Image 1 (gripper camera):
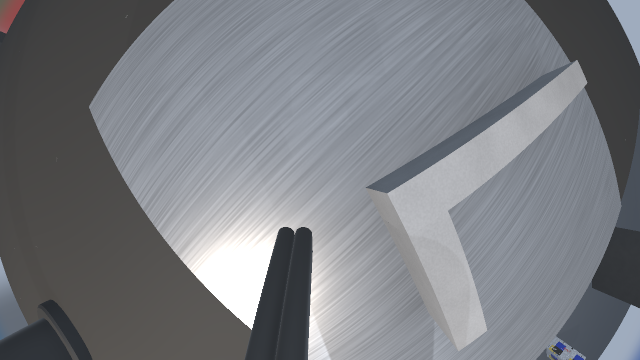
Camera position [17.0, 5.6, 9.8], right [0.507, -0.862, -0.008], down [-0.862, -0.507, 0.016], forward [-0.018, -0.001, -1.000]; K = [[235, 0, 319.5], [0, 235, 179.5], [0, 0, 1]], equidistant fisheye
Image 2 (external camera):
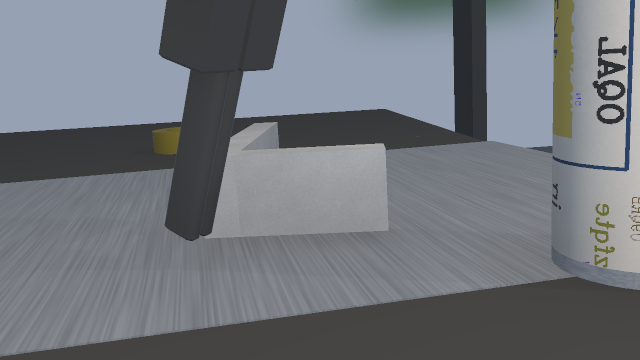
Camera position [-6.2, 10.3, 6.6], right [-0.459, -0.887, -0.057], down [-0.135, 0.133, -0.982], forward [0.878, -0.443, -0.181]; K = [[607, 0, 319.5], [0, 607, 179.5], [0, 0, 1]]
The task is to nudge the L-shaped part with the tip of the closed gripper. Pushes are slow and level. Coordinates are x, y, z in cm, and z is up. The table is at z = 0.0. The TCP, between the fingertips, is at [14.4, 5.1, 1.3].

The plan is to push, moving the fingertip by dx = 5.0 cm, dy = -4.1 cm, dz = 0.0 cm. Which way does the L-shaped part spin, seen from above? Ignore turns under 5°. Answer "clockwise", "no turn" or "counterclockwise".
no turn
